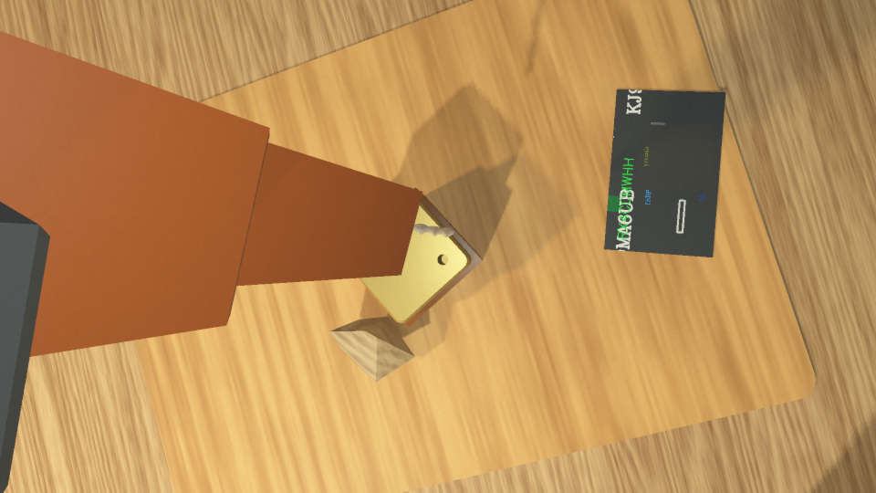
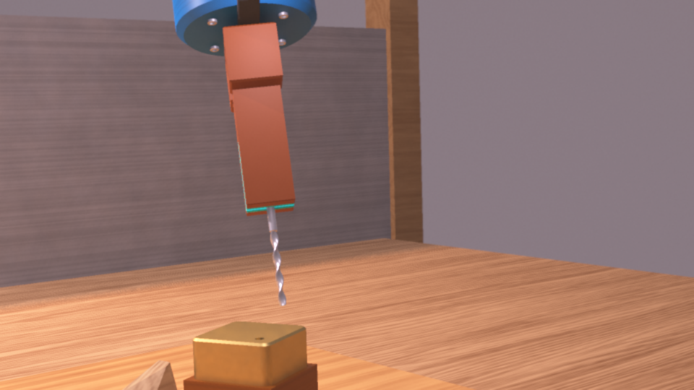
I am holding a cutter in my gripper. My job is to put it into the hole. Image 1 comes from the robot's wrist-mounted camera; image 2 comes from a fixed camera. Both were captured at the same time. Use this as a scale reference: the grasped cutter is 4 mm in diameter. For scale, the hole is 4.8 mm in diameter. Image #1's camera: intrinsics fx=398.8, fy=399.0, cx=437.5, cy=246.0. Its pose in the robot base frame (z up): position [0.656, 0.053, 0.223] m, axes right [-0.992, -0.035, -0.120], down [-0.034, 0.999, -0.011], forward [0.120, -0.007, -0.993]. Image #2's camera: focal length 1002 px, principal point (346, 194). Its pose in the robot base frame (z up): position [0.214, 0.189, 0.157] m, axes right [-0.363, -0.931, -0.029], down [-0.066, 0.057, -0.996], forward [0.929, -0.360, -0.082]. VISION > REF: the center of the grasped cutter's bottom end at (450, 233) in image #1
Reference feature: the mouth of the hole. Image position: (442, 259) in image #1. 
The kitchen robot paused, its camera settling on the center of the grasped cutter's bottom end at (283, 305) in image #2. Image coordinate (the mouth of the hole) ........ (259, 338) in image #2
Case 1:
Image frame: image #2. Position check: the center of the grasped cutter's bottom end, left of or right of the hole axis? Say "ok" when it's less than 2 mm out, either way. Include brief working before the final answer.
Leading end at (283, 305), hole at (259, 338)
Gap along the axis ≈ 15.9 mm
Pushed straight in, it lands at (284, 338)
Its miss has a component of 24.2 px right
Scale that way ≈ 2.08 px/mm
Offset = 24.2 / 2.08 = 11.6 mm
Final answer: right
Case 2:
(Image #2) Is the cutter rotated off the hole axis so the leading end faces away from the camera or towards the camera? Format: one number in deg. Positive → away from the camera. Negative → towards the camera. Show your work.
If it were straight, the cutter would be seen about 79° from end-on
It's seen about 98° from end-on
Its rear end leans 98 - 79 = 19° away from the camera, so its leading end points towards the camera
Final answer: -19
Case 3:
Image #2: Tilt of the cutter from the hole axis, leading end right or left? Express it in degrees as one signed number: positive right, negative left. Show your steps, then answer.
Leading end at (283, 305)
30 mm back along its center line: (275, 245)
If it were straight, that would be at (280, 243)
The difference has a component of 5.5 px left
At about 2.07 px/mm, that's 5.5 / 2.07 = 2.7 mm
Its rear end leans asin(2.7 / 30) = 5° that way, so its leading end points right
Final answer: 5
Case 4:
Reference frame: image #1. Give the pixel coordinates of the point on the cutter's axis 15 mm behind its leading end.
(432, 231)
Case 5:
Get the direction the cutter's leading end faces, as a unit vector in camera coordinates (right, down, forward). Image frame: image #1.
[0.45, 0.03, 0.89]
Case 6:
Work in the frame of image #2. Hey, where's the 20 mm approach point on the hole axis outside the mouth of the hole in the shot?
(258, 297)
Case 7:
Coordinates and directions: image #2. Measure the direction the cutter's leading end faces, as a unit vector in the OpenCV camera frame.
[0.14, 0.96, -0.24]
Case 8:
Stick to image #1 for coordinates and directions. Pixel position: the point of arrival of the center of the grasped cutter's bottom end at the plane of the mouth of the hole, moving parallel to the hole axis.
(453, 235)
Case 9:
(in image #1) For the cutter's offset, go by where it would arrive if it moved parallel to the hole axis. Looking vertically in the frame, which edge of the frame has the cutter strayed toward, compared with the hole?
The top edge
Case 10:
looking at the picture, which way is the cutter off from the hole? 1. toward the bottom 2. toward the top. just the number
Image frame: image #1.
2
